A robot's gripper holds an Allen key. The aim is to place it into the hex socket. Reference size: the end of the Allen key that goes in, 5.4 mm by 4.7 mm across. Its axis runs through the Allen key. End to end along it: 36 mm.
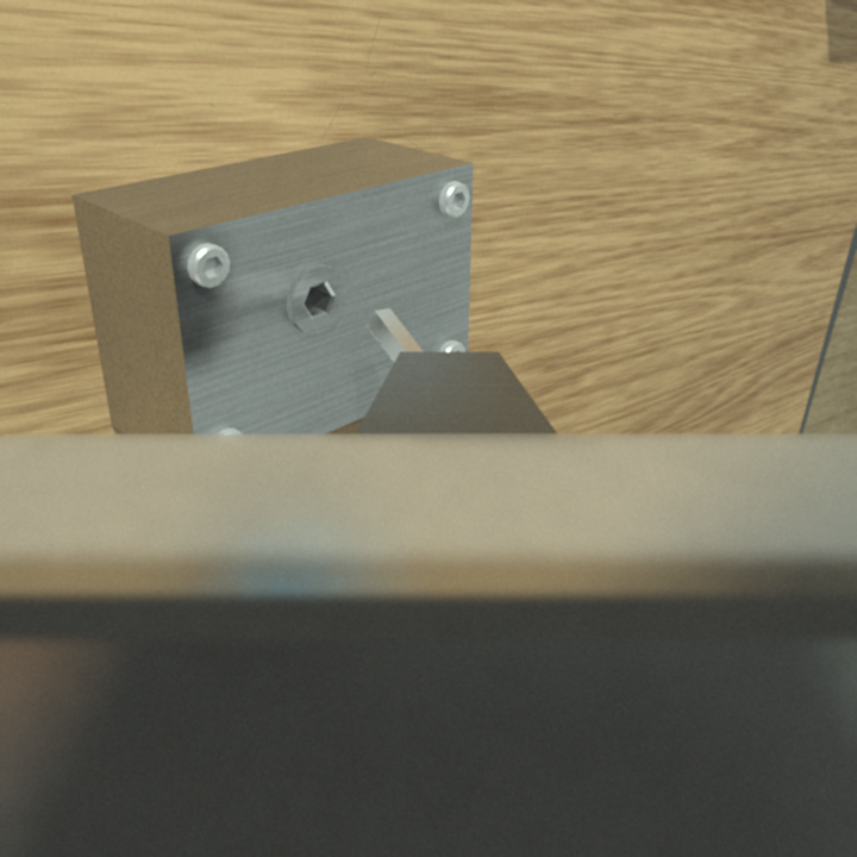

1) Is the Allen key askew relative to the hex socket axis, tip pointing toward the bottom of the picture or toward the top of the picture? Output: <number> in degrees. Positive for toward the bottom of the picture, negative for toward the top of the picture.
-19
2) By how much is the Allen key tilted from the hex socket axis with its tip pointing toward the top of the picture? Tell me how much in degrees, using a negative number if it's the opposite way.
+19
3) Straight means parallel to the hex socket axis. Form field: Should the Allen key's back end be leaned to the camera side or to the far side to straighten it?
The back end should be leaned 10° to the far side.
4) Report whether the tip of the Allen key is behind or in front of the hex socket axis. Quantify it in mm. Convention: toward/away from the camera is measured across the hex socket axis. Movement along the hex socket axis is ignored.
8 mm behind
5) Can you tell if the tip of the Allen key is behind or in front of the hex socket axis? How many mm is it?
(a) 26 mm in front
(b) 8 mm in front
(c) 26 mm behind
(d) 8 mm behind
d
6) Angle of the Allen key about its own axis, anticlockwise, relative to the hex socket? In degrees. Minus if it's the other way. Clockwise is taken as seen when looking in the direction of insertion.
0
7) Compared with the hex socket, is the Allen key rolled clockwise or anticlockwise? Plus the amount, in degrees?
0°
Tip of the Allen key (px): (380, 320)
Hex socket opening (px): (319, 300)
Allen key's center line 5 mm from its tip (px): (392, 336)
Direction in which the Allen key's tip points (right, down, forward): [-0.42, -0.59, 0.68]
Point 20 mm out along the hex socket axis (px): (402, 335)
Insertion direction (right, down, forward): [-0.70, -0.35, 0.63]
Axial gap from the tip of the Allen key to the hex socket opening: 7 mm
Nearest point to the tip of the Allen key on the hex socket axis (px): (346, 312)
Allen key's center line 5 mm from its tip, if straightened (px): (401, 329)
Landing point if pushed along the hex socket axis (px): (353, 309)
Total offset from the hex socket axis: 8 mm
